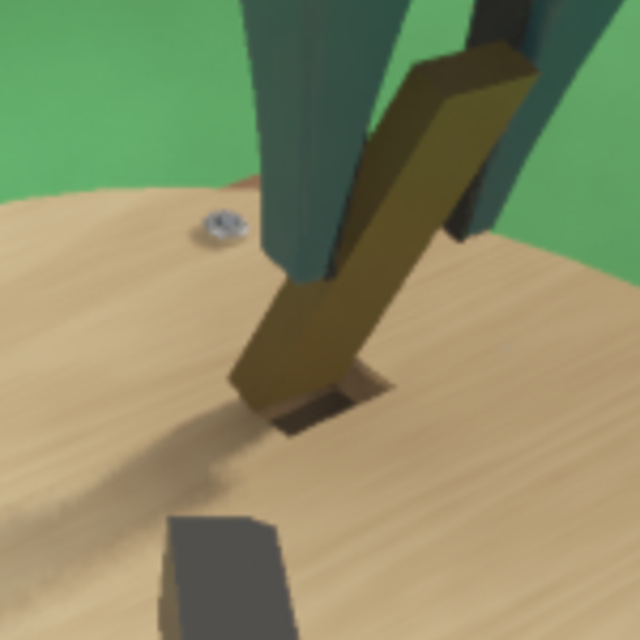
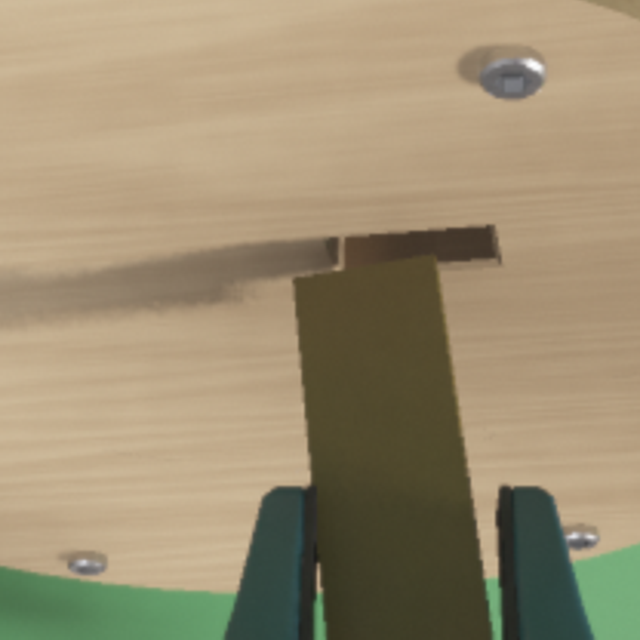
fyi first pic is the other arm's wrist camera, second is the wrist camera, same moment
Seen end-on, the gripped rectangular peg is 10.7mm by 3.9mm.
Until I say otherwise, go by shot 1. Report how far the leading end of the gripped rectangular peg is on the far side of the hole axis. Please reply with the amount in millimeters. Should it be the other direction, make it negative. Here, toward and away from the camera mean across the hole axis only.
-2.0
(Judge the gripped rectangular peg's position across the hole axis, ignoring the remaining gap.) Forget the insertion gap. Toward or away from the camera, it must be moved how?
Away from the camera
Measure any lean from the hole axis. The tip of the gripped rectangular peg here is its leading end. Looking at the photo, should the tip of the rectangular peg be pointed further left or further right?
It should be pointed further right.
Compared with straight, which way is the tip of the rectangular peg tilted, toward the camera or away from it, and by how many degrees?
Away from the camera, 4.2°
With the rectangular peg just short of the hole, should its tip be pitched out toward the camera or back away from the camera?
Out toward the camera
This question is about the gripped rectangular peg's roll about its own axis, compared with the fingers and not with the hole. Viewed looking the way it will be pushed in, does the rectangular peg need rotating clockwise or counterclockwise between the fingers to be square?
clockwise
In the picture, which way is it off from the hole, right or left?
left
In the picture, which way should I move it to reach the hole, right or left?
right
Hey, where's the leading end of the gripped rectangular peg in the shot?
(284, 380)
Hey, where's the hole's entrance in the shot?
(318, 393)
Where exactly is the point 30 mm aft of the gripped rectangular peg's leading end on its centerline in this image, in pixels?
(450, 111)
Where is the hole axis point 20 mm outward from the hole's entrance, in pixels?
(367, 195)
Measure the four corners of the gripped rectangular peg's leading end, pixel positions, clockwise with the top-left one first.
(225, 379), (313, 349), (341, 380), (253, 412)
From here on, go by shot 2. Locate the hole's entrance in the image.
(414, 252)
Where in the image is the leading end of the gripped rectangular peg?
(366, 273)
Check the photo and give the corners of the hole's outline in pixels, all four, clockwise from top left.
(330, 240), (489, 228), (496, 264), (342, 275)
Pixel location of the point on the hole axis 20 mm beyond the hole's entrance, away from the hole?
(417, 522)
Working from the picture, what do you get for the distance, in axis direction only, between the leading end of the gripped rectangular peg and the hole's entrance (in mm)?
2.1 mm
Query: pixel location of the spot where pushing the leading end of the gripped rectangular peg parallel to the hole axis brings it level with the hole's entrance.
(366, 248)
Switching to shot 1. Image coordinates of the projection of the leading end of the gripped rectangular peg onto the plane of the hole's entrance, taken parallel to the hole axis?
(279, 399)
